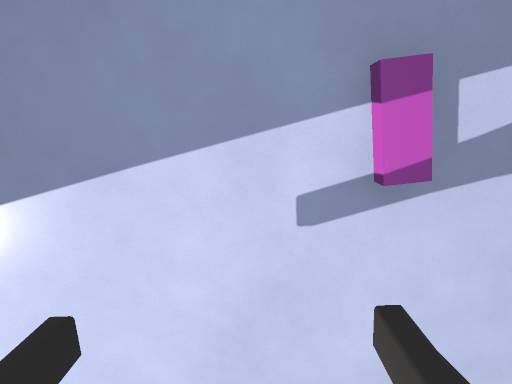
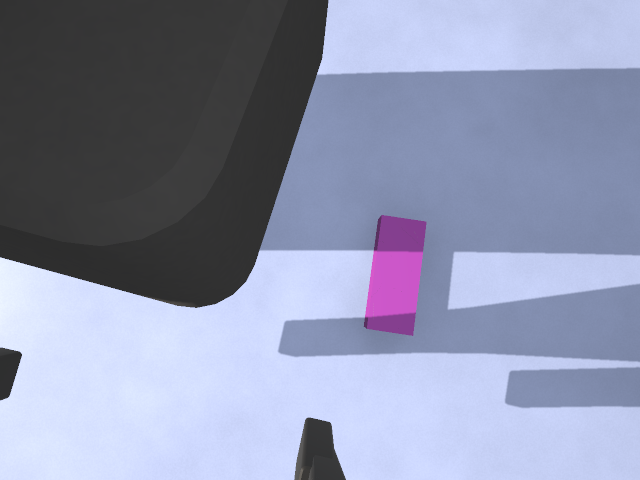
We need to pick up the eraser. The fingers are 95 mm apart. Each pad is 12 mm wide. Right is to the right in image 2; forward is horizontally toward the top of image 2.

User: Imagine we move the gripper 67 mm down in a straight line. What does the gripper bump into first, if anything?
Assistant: The table
